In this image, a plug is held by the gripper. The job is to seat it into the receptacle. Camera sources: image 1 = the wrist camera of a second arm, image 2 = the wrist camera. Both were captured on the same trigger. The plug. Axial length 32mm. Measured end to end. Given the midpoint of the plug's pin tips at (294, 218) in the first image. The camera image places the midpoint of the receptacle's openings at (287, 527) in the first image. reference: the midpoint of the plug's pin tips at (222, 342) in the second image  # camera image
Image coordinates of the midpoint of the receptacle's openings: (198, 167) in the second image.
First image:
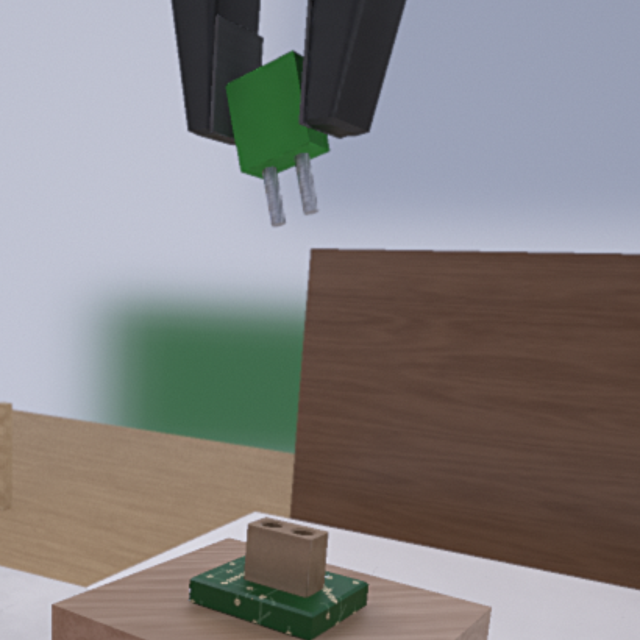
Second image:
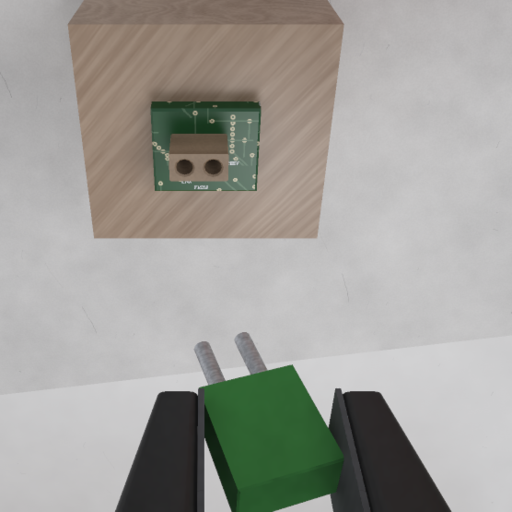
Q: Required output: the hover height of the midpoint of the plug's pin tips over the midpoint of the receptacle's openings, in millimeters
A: 67.0 mm
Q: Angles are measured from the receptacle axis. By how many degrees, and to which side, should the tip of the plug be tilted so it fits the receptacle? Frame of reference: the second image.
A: 17.5° to the right
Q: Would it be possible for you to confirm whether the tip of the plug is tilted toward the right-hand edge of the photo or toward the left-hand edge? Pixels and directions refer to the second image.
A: It is tilted toward the left-hand edge.
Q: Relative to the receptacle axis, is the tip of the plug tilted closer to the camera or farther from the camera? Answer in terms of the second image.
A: Closer
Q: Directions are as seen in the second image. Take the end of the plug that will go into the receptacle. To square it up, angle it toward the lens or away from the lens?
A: Away from the lens
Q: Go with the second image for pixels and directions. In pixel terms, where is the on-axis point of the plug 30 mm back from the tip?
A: (286, 482)
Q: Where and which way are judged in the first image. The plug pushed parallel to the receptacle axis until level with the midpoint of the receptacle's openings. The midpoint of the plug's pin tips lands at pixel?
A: (272, 521)
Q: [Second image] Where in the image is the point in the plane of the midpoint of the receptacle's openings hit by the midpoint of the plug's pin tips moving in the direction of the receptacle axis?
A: (216, 173)
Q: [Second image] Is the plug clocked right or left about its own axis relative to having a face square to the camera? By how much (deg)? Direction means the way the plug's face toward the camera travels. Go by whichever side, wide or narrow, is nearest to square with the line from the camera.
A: Right, 18.2 deg
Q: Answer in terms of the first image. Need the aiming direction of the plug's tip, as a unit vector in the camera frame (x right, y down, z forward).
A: [0.17, 0.99, -0.01]
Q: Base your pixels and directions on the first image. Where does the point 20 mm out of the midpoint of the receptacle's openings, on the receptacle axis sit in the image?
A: (294, 440)
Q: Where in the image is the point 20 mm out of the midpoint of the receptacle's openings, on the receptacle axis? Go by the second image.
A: (198, 205)
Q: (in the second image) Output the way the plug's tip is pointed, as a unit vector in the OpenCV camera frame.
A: [-0.30, -0.57, 0.76]
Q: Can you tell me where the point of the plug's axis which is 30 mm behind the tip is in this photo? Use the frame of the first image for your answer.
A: (270, 80)
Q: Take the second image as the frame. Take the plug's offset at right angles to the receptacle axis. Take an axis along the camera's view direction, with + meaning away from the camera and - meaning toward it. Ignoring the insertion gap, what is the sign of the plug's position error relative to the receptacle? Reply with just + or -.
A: +
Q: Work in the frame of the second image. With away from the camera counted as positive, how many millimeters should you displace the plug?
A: -1.8 mm
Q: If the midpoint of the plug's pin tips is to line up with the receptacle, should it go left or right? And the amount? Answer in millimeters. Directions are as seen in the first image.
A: Right, 3.4 mm
